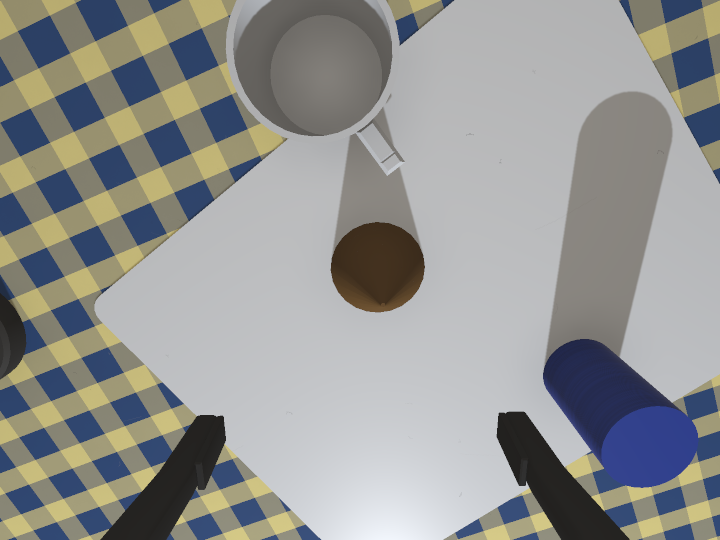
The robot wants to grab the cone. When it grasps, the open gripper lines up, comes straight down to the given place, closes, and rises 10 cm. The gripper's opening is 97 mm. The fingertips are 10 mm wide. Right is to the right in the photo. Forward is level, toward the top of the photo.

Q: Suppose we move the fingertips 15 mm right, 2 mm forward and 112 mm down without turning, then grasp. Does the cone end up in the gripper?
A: No.
